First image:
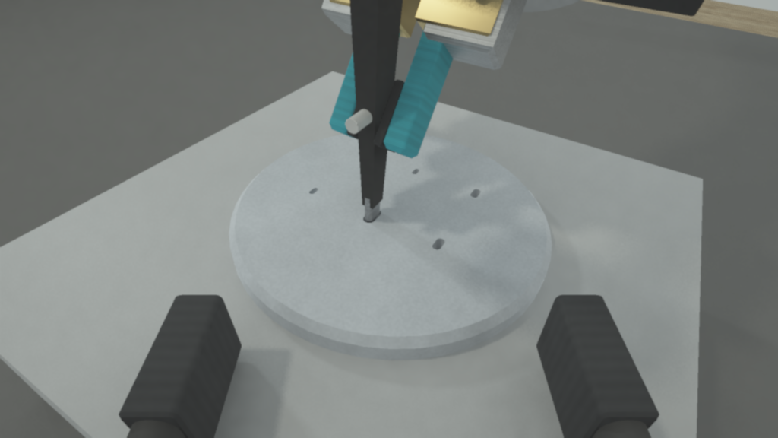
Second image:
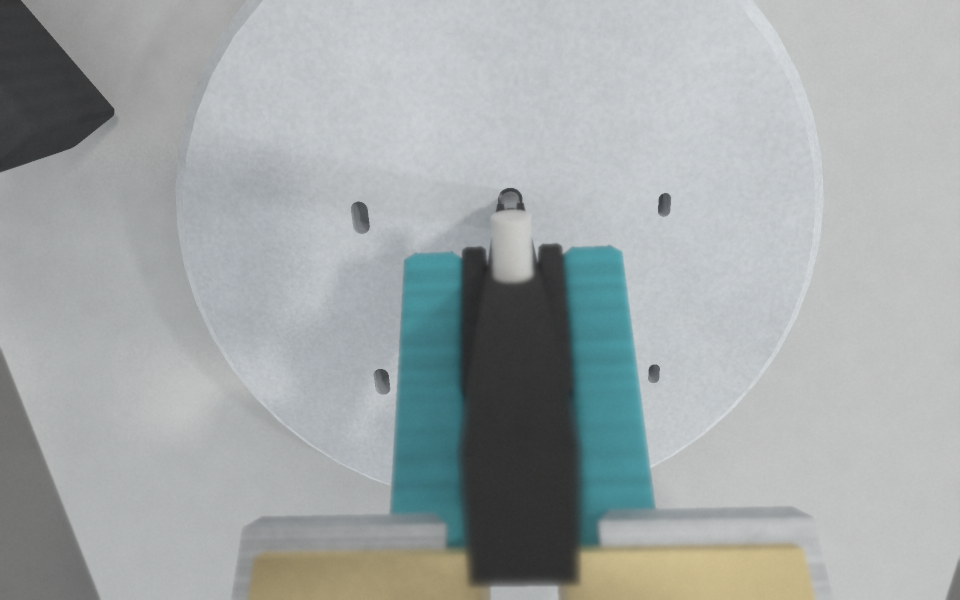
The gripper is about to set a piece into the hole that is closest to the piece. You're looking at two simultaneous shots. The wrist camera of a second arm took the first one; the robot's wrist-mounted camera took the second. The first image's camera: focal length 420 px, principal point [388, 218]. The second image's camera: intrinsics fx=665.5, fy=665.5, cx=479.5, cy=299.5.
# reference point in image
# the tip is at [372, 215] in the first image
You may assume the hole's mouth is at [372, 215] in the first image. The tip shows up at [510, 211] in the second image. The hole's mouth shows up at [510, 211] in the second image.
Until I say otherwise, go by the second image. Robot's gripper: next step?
It's lined up and straight, so guide it straight in.
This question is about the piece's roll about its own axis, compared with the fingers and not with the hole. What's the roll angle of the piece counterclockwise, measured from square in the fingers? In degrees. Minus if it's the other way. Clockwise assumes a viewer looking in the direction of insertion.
0
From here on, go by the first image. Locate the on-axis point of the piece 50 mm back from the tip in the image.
[376, 24]
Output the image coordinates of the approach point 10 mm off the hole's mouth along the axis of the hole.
[372, 186]
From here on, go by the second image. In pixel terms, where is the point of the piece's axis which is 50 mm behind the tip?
[518, 434]
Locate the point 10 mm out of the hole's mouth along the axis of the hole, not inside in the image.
[511, 235]
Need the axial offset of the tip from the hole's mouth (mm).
0.1 mm
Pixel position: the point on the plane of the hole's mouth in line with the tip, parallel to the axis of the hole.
[510, 211]
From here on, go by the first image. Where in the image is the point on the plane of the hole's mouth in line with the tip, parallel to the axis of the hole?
[372, 215]
